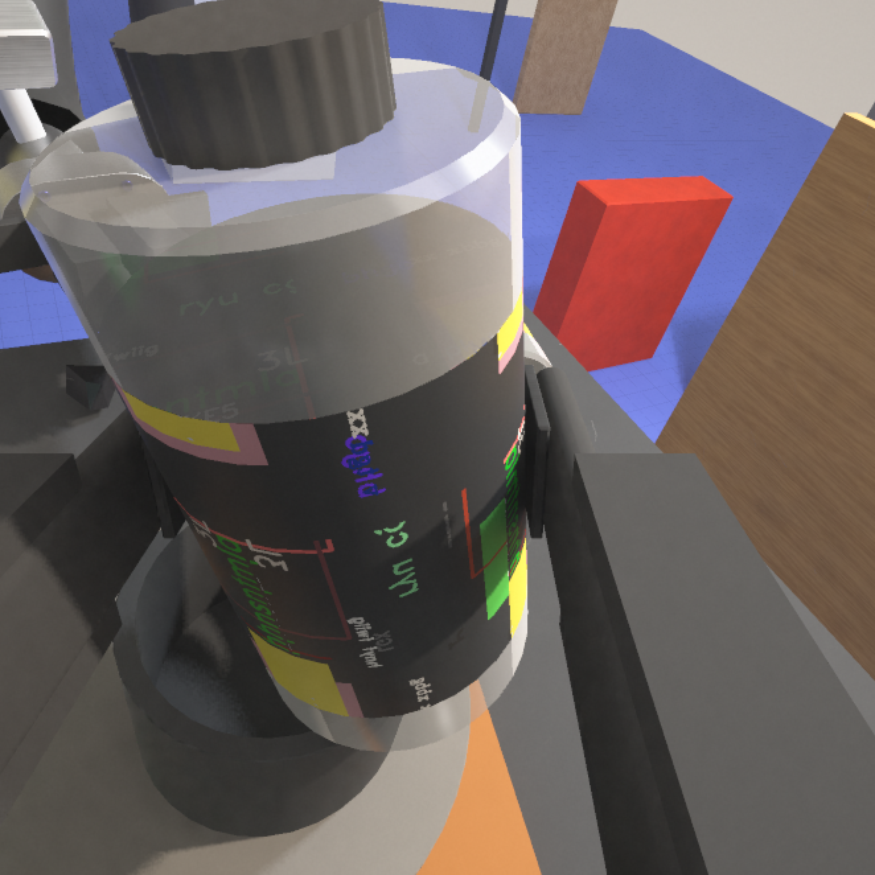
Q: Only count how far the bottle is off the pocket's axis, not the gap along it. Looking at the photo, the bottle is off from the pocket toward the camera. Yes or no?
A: Yes
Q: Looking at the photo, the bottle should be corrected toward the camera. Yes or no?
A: No
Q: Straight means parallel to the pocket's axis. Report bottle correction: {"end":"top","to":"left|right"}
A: {"end":"top","to":"right"}
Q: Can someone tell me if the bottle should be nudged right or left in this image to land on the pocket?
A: It should be nudged left.
